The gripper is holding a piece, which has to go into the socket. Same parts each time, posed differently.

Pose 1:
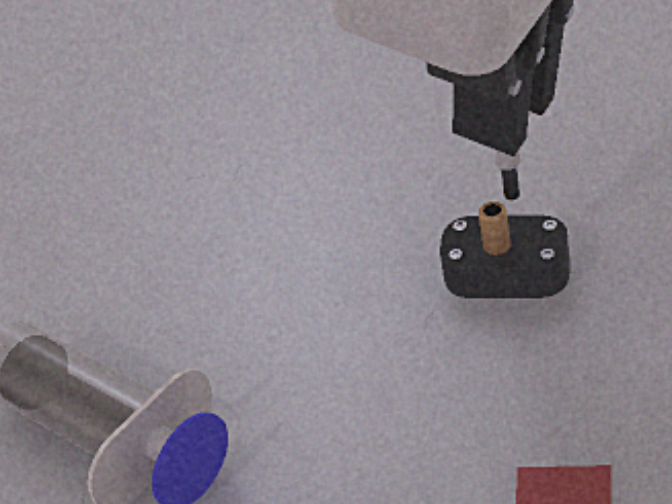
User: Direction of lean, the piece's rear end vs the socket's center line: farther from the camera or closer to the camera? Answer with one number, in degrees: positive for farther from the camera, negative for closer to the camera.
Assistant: 0
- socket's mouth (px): (492, 210)
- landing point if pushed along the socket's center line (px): (512, 201)

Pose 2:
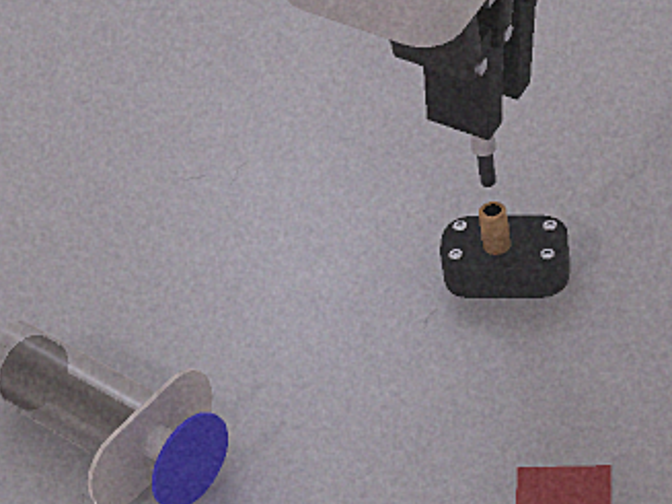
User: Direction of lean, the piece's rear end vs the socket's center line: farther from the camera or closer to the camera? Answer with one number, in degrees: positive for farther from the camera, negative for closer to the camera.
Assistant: 0
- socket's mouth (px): (492, 210)
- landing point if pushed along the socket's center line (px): (492, 210)

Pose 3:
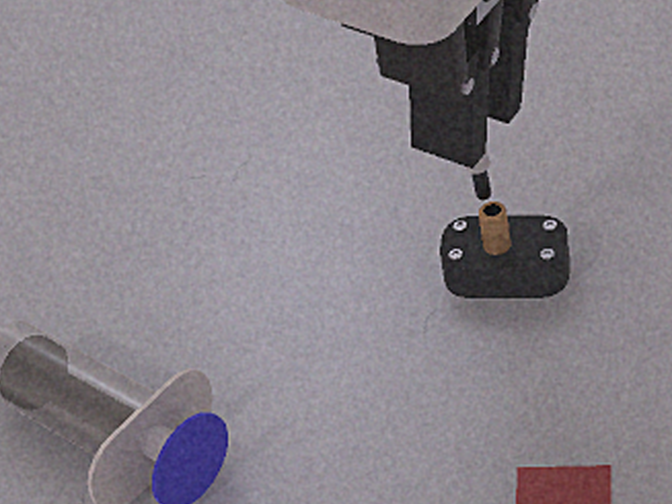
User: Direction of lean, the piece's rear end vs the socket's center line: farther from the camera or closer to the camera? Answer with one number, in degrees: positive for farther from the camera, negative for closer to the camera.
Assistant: -6
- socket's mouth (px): (492, 210)
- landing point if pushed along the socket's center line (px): (485, 205)
